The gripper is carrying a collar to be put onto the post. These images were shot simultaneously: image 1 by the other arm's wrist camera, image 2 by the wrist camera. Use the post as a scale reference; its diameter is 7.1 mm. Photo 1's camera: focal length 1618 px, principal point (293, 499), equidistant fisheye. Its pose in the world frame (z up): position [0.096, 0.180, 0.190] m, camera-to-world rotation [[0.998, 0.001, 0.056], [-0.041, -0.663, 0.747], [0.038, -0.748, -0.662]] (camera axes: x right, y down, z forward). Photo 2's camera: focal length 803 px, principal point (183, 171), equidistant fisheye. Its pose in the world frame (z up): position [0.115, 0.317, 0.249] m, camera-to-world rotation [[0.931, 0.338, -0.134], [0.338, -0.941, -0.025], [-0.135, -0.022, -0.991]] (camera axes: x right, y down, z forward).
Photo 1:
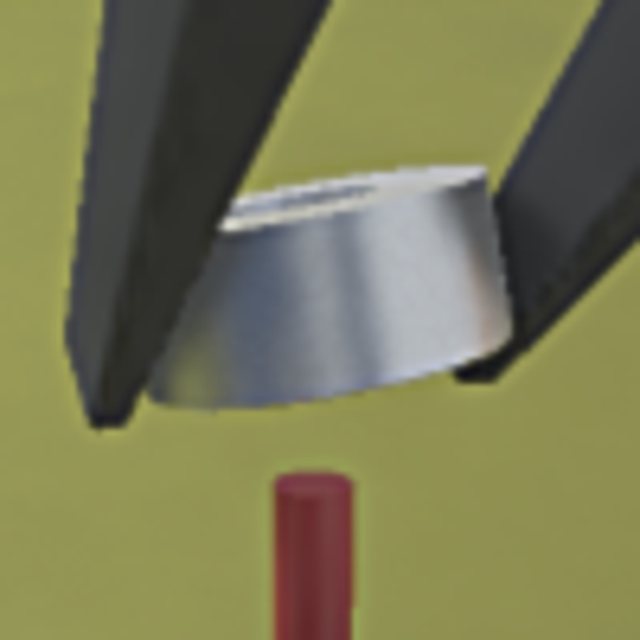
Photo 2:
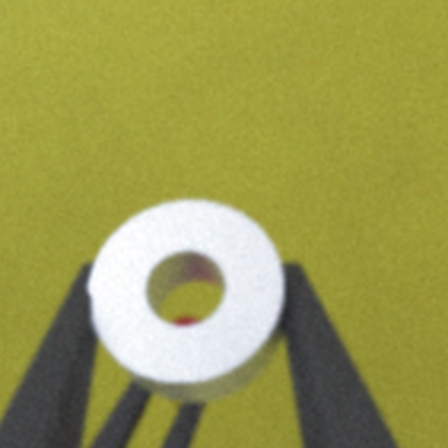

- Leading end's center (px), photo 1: (327, 360)
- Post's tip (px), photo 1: (313, 482)
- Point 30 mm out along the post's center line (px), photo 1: (314, 132)
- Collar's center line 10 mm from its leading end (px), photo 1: (306, 245)
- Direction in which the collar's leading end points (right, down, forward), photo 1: [0.18, 0.95, 0.26]
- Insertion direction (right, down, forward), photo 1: [0.00, 0.95, 0.32]
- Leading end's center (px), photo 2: (196, 316)
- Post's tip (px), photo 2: (186, 334)
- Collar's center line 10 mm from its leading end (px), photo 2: (188, 296)
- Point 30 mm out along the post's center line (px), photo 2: (184, 295)
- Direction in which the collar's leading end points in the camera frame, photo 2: [0.15, 0.50, 0.85]
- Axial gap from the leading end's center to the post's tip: 10 mm
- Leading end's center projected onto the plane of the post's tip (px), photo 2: (196, 328)
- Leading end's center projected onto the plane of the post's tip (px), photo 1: (327, 476)
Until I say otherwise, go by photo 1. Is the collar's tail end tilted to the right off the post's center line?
No
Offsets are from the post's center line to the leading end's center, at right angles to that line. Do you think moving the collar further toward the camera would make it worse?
No
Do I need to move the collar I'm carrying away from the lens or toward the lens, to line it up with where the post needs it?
I need to move it toward the lens.
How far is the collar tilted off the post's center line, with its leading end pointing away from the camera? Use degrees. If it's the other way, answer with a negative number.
-3
